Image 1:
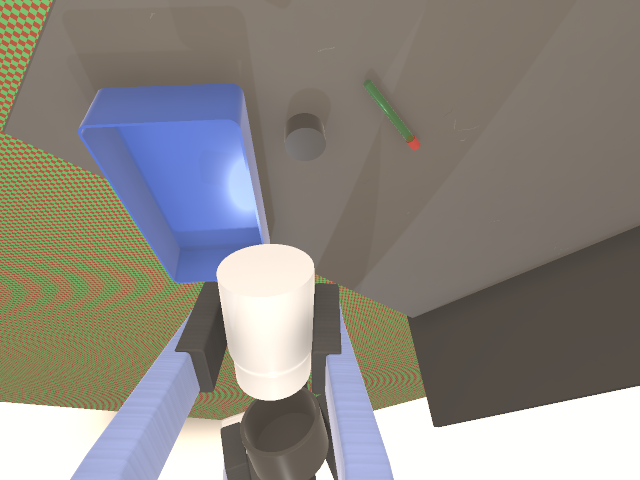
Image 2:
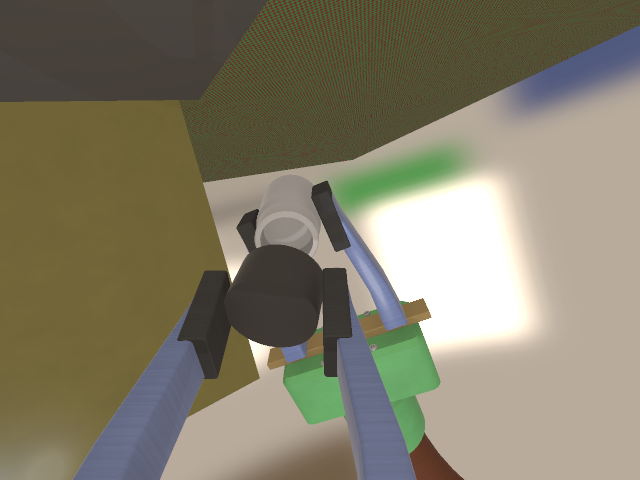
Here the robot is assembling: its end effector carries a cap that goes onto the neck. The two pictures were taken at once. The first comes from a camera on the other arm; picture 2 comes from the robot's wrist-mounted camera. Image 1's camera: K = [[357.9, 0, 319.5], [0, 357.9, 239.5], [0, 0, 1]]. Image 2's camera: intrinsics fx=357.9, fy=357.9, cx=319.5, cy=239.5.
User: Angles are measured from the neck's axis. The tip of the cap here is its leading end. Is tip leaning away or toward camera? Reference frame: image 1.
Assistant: away
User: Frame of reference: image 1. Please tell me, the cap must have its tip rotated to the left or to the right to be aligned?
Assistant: To the right.
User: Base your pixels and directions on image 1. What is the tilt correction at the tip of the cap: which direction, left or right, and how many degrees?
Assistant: Right, 10.8°
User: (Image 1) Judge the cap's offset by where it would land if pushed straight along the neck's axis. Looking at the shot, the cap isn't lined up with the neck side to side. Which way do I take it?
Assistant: Left
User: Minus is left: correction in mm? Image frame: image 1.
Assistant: -1.2 mm
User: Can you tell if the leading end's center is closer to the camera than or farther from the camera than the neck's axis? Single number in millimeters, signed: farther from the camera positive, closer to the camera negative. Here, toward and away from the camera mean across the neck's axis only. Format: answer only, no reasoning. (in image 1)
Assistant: -4.5
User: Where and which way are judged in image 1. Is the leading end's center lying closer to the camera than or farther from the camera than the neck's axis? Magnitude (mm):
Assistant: closer, 4.5 mm
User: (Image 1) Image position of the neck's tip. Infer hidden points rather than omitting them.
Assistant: (273, 369)
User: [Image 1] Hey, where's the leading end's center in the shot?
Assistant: (279, 416)
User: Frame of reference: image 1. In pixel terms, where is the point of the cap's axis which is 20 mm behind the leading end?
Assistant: (289, 443)
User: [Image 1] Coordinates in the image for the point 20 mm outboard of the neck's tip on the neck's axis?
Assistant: (276, 398)
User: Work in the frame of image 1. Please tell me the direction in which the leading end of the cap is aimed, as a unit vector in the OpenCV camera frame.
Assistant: [-0.19, -0.89, -0.42]
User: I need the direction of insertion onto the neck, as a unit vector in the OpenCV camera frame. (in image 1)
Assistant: [0.01, -0.88, -0.48]
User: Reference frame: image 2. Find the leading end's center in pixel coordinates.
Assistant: (282, 278)
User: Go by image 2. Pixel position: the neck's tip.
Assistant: (286, 241)
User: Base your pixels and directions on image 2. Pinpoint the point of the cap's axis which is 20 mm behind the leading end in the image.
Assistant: (272, 310)
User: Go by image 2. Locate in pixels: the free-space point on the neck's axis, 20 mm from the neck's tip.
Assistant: (284, 260)
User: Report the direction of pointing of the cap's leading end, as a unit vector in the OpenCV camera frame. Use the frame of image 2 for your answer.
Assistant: [0.14, -0.57, 0.81]
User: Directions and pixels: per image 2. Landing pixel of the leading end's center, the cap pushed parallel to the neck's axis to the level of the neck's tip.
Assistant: (286, 248)
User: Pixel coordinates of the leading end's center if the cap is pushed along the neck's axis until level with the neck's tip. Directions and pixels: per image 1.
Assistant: (277, 376)
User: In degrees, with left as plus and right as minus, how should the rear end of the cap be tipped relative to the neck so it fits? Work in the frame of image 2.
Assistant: -8.2°
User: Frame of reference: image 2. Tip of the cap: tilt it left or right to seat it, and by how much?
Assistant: Left by 8.2°
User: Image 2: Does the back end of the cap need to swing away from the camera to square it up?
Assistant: No
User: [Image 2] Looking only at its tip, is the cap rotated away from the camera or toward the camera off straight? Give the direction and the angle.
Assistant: Toward the camera, 8.8°
